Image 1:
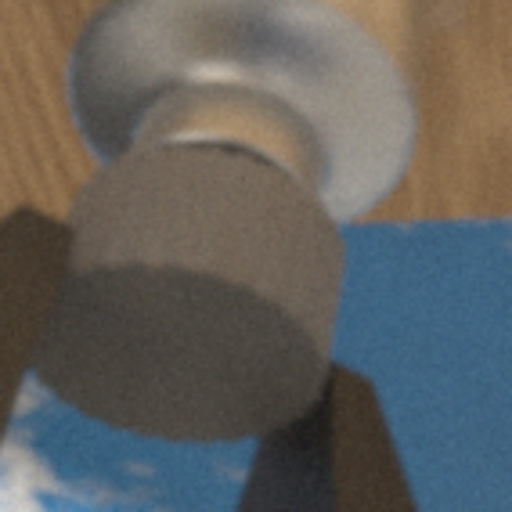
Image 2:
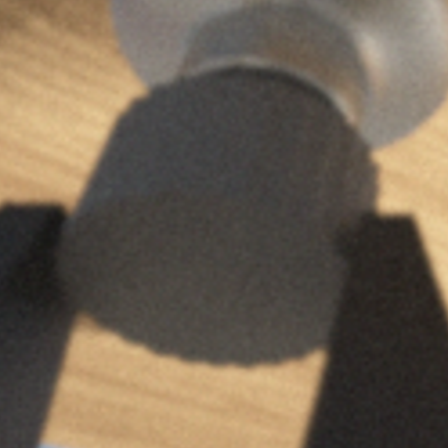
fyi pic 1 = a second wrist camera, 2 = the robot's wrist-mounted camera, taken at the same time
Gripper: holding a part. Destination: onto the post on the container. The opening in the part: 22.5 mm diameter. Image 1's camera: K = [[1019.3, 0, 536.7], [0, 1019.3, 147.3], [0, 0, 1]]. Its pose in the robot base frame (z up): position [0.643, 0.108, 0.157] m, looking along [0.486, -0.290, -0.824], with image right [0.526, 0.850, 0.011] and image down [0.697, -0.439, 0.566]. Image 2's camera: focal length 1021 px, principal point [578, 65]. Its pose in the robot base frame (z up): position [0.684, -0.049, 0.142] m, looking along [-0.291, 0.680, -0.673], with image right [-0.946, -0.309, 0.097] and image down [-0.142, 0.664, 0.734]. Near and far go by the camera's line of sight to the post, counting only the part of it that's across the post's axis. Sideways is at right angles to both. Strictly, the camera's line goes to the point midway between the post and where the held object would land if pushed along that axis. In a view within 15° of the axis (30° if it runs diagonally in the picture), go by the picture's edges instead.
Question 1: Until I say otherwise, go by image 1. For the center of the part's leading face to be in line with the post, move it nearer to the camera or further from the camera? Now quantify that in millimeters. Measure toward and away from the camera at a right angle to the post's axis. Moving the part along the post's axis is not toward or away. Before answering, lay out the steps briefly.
Image 1: leading end at [210, 244], post at [217, 207]
Image 2: leading end at [247, 170], post at [261, 132]
Let g be the gap along the axis, d the offset away from image 1's camera, and s the offset to the right in image 1
s ≈ 0.4 mm
In image 1 it looks 3.9 mm out along the axis: 0.74 g + 0.68 d = 3.9
In image 2 it looks 4.3 mm out along the axis: 0.74 g - 0.51 d + 0.44 s = 4.3
Solving: g = 5.4 mm, d = -0.2 mm
=> further, 0.2 mm
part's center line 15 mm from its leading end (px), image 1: [174, 361]
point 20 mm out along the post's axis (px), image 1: [171, 357]
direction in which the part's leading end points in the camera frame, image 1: [-0.01, -0.67, 0.74]
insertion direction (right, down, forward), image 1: [-0.01, -0.67, 0.74]
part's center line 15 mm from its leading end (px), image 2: [211, 287]
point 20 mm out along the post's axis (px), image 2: [215, 281]
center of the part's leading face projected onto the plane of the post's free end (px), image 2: [259, 133]
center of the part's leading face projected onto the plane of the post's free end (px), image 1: [221, 207]
